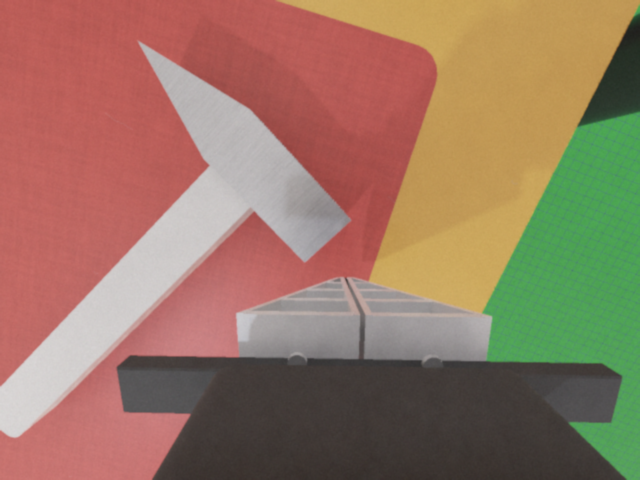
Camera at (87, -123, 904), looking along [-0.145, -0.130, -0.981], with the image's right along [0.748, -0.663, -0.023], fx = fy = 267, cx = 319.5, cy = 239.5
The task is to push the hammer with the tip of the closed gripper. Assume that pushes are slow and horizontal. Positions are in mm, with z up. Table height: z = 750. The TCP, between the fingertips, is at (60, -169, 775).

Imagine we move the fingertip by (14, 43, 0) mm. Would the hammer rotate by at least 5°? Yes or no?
Yes
